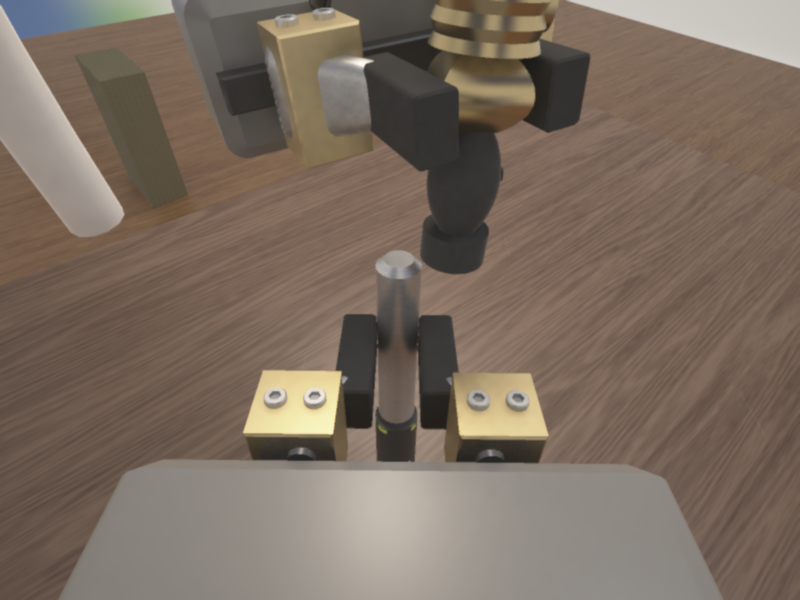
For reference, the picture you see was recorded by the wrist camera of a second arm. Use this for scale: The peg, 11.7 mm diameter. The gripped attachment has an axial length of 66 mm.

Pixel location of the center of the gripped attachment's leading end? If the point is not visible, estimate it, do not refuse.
[451, 256]
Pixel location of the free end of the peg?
[398, 258]
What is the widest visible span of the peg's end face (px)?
31
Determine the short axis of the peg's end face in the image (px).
17
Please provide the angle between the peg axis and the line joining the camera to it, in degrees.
56
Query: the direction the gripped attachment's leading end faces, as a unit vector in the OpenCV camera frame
[-0.07, 0.79, 0.60]
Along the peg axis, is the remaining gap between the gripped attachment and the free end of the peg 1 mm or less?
Yes
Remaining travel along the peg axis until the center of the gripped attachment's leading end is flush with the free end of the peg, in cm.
0.06 cm
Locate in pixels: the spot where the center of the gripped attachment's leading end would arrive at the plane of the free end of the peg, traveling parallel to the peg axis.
[451, 258]
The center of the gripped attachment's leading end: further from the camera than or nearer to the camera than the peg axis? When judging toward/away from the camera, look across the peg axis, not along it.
Further
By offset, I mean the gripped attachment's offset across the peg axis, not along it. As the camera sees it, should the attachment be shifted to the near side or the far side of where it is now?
the near side
